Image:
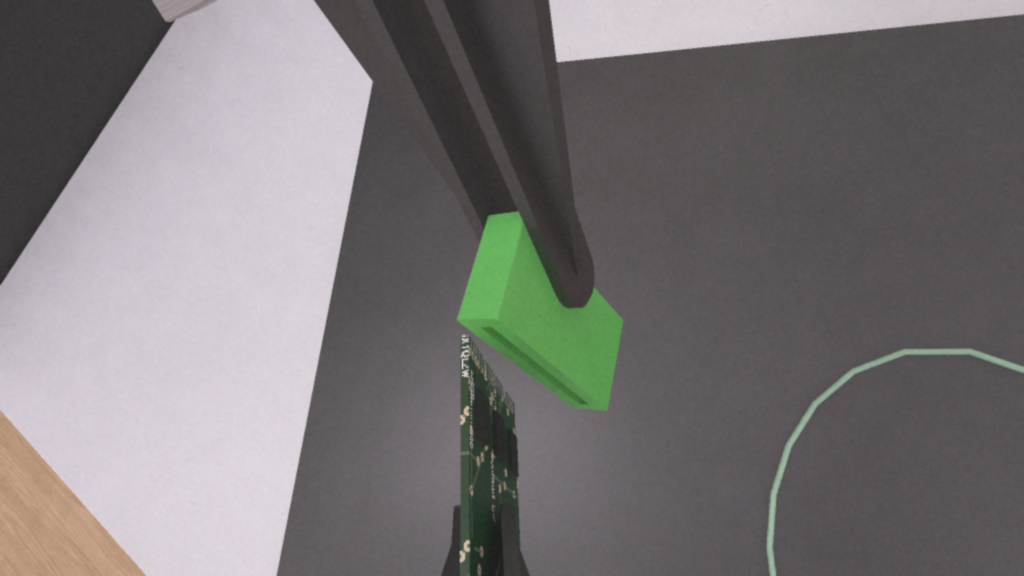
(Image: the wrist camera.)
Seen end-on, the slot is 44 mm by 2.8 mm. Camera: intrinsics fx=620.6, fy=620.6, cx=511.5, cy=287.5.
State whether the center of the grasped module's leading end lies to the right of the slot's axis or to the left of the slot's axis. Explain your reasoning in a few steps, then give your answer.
Leading end at (490, 373), slot at (540, 370)
Gap along the axis ≈ 0.8 mm
Pushed straight in, it lands at (491, 369)
Its miss has a component of 47.5 px to the left
Scale that way ≈ 4.47 px/mm
Offset = 47.5 / 4.47 = 10.6 mm
Answer: left

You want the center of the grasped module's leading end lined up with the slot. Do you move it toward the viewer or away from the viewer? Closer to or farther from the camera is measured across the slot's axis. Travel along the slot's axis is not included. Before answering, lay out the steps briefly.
Leading end at (490, 373), slot at (540, 370)
Gap along the axis ≈ 0.8 mm
Pushed straight in, it lands at (491, 369)
Its miss has a component of 11.6 px away from the viewer
Scale that way ≈ 1.32 px/mm
Offset = 11.6 / 1.32 = 8.8 mm
Answer: toward

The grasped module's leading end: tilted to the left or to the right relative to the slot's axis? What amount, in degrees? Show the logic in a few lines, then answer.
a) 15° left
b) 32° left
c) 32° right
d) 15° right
Leading end at (490, 373)
30 mm back along its center line: (494, 508)
If it were straight, that would be at (455, 506)
The difference has a component of 38.4 px to the right
At about 4.81 px/mm, that's 38.4 / 4.81 = 8.0 mm
Its tail end leans asin(8.0 / 30) = 15° that way, so its leading end points to the left
Answer: a

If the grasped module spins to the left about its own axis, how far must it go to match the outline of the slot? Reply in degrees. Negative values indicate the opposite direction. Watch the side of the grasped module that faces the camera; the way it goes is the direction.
19

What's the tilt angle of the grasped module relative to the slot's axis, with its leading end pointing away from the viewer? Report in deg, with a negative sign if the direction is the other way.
6

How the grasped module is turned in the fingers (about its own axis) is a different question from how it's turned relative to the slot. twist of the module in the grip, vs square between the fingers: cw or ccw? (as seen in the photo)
ccw

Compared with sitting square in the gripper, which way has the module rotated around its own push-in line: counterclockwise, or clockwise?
It has rotated counterclockwise, by 15 degrees.
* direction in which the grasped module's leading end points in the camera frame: [-0.04, -0.86, 0.50]
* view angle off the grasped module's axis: 68°
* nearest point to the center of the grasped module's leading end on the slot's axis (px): (539, 373)
